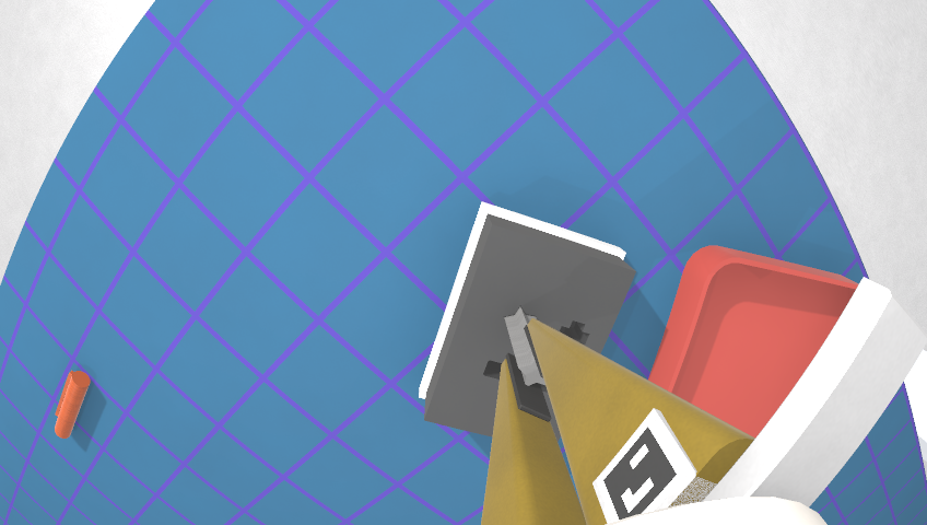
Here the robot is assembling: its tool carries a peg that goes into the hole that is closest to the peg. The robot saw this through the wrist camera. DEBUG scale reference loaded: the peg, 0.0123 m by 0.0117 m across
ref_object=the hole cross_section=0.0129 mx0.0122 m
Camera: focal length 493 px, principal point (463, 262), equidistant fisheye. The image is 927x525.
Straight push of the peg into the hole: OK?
Yes. It's lined up and straight, so slide it straight in.

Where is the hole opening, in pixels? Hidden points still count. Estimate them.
(519, 321)

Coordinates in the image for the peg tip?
(519, 321)

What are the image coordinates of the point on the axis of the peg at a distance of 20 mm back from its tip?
(527, 344)

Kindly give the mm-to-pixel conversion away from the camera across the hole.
2.3

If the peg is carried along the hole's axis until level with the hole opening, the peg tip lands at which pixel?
(519, 321)

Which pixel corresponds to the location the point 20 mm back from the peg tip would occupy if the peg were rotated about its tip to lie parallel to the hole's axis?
(527, 344)
